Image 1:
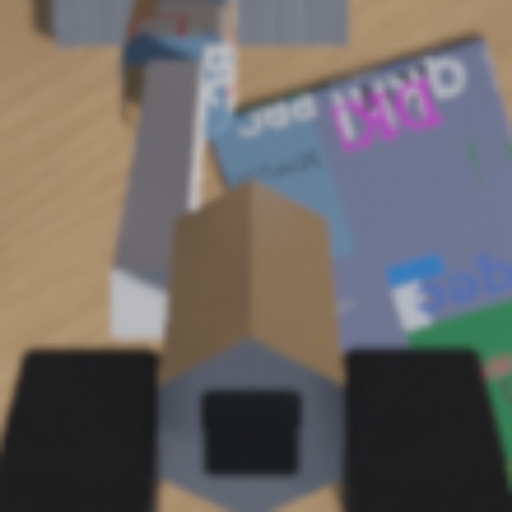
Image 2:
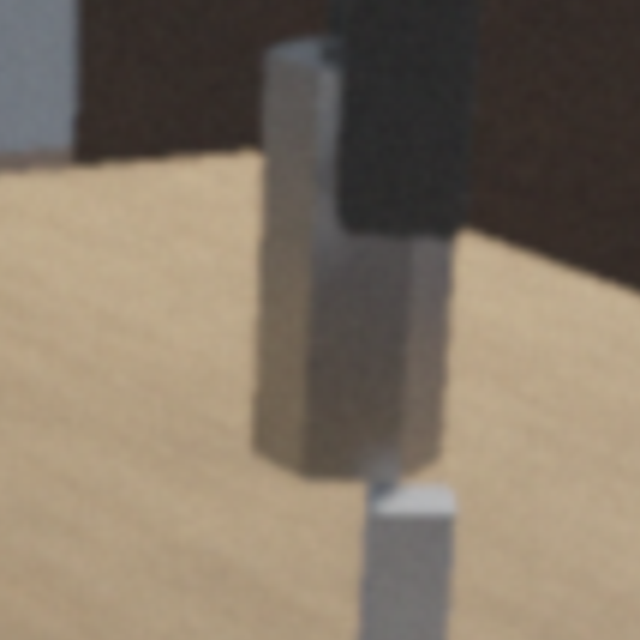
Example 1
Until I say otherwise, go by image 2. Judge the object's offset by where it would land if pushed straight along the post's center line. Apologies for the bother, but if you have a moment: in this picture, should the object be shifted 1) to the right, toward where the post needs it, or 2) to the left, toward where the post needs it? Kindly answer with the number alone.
1

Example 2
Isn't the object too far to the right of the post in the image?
No

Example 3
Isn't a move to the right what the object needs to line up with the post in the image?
Yes

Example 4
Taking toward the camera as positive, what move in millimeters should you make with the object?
8 mm

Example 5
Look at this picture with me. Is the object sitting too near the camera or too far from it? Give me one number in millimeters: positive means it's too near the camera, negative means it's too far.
-8 mm

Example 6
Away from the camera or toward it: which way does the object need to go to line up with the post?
toward
